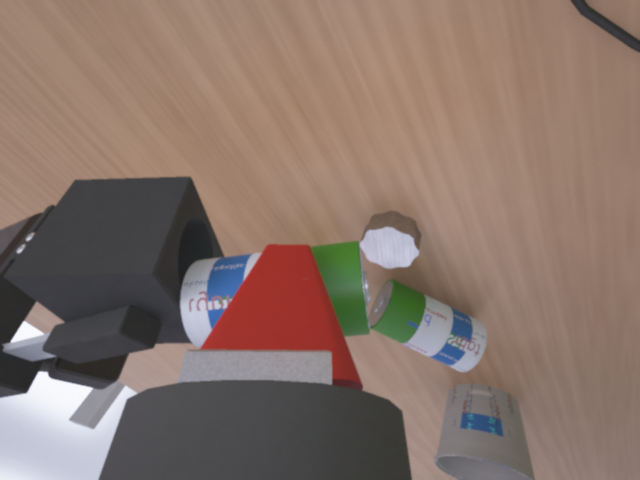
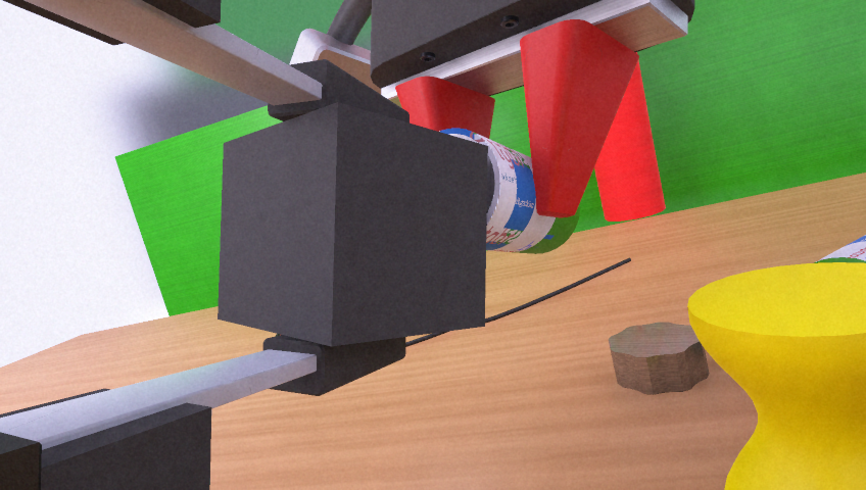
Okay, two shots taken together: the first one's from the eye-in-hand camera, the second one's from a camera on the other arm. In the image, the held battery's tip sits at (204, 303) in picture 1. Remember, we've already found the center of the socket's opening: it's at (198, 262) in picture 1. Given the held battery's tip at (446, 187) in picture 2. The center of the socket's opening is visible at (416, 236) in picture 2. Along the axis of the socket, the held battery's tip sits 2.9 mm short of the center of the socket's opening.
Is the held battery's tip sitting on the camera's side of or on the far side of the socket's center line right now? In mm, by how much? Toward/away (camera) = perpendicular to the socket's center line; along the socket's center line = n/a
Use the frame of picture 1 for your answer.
0.4 mm to the camera's side

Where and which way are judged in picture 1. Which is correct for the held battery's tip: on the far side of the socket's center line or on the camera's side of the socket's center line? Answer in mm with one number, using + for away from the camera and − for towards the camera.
-0.4

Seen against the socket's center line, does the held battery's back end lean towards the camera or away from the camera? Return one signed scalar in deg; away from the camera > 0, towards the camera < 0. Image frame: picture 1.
-7

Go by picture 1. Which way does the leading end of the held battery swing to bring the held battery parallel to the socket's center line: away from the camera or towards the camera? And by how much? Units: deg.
7° towards

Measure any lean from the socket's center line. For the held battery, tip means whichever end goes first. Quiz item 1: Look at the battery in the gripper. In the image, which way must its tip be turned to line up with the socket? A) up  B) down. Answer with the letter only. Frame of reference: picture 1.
A

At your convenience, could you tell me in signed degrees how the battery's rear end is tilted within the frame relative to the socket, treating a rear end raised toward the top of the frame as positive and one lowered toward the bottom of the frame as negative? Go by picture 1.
+5°
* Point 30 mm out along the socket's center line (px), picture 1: (275, 260)
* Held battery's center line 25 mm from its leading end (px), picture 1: (267, 296)
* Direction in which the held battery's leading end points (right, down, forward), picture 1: [-0.98, 0.12, 0.14]
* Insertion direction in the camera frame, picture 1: [-1.00, 0.02, 0.03]
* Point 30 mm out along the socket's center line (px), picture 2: (483, 240)
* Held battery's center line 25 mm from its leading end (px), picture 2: (490, 198)
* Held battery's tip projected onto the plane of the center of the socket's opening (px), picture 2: (439, 186)
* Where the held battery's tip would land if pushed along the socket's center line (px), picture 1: (196, 303)

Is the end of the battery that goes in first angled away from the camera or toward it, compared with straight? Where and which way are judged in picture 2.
toward

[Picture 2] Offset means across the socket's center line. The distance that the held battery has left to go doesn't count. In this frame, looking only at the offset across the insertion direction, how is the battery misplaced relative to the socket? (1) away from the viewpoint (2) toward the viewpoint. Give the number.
2

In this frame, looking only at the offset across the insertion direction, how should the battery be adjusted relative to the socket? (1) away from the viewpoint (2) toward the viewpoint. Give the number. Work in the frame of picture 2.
1
